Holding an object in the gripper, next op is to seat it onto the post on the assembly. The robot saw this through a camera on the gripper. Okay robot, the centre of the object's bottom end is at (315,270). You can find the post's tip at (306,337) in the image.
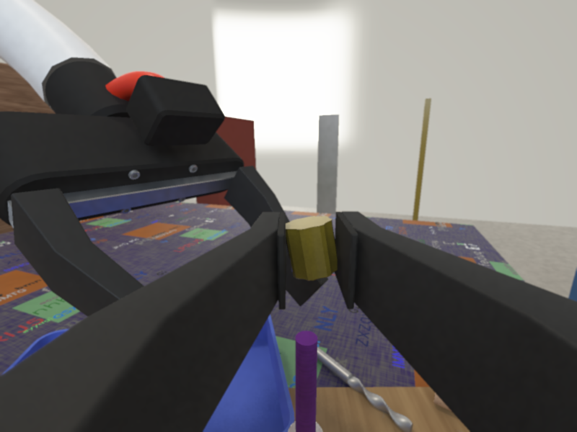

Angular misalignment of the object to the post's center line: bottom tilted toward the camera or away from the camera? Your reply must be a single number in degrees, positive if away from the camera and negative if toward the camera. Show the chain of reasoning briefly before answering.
Bottom at (315,270)
10 mm back along its center line: (310,243)
If it were straight, that would be at (315,243)
The difference has a component of 0.4 px away from the camera
At about 0.99 px/mm, that's 0.4 / 0.99 = 0.4 mm
Its upper end leans asin(0.4 / 10) = 2° that way, so its bottom points toward the camera
Answer: -2
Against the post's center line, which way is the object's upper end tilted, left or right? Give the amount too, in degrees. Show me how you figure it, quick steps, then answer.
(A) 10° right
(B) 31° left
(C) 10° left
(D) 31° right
Bottom at (315,270)
10 mm back along its center line: (310,243)
If it were straight, that would be at (315,243)
The difference has a component of 4.8 px left
At about 2.87 px/mm, that's 4.8 / 2.87 = 1.7 mm
Its upper end leans asin(1.7 / 10) = 10° that way, so its bottom points right
Answer: C
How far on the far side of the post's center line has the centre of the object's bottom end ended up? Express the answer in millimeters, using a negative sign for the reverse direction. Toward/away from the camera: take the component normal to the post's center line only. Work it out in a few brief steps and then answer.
Bottom at (315,270), post at (306,337)
Gap along the axis ≈ 30.9 mm
Pushed straight on, it lands at (313,343)
Its miss has a component of 5.7 px toward the camera
Scale that way ≈ 1.73 px/mm
Offset = 5.7 / 1.73 = 3.3 mm
Answer: -3.3
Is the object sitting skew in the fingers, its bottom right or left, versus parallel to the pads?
Right
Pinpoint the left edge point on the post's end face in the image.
(295,337)
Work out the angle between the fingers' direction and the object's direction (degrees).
93
